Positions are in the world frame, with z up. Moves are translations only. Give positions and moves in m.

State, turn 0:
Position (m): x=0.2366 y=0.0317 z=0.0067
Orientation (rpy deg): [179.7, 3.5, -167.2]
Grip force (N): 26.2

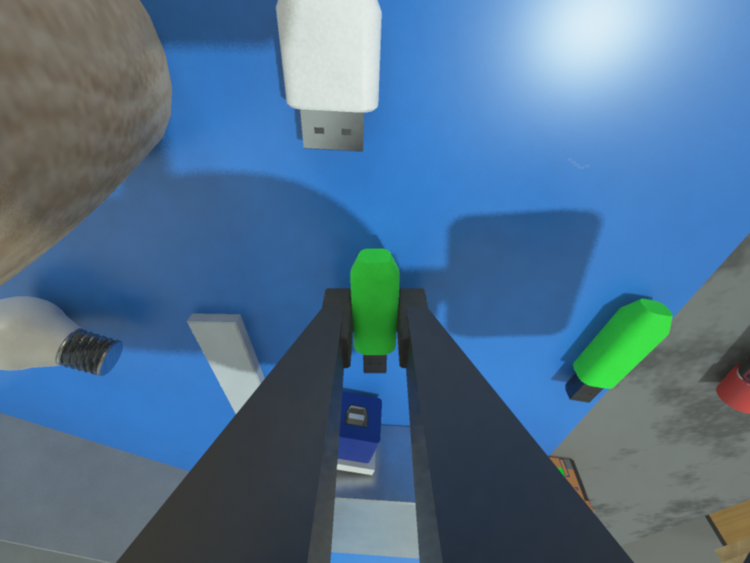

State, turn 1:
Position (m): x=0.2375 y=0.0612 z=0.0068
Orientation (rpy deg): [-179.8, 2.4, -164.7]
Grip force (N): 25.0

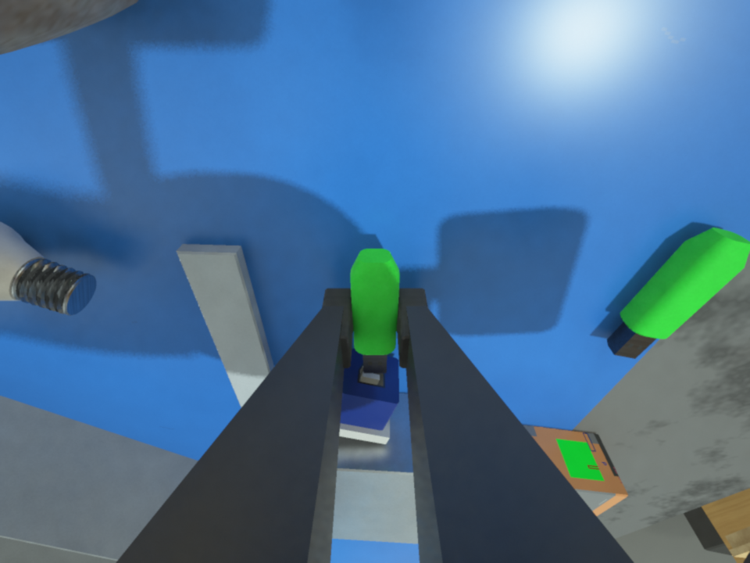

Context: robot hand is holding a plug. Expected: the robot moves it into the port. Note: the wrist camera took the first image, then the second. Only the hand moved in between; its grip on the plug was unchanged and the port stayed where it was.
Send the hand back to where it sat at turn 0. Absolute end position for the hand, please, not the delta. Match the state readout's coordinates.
x=0.2366 y=0.0317 z=0.0067
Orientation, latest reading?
[-179.8, 2.4, -164.7]
